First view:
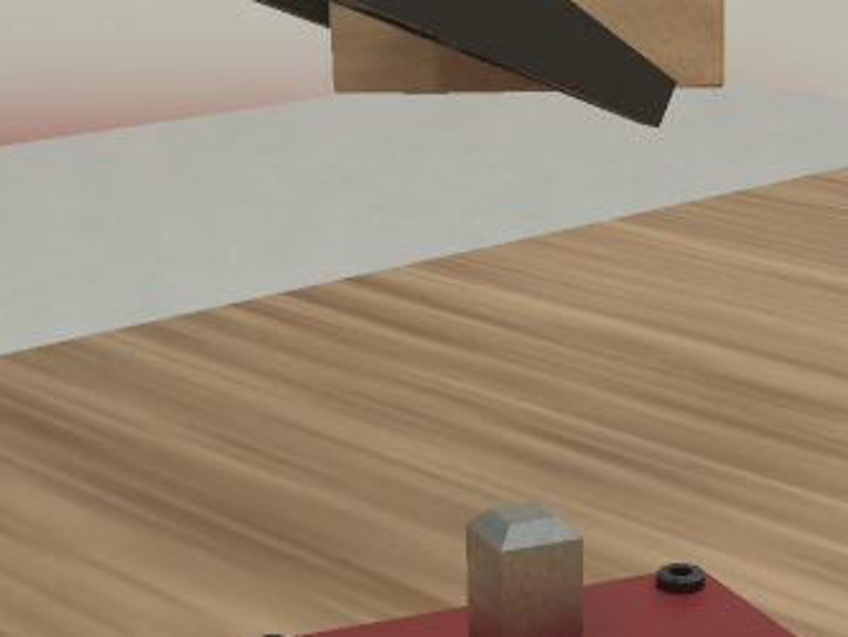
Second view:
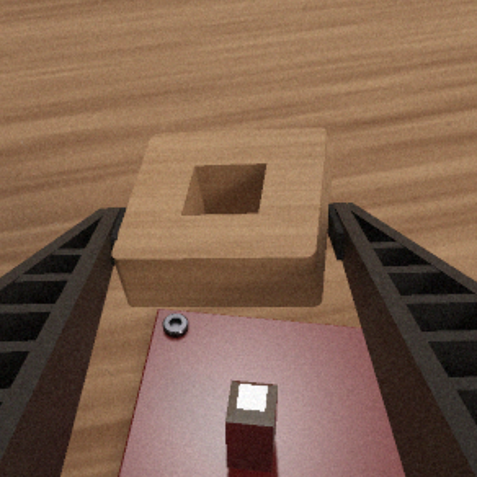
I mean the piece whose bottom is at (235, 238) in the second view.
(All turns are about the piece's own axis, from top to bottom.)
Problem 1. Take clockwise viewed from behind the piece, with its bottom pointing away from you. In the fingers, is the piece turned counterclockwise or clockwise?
clockwise
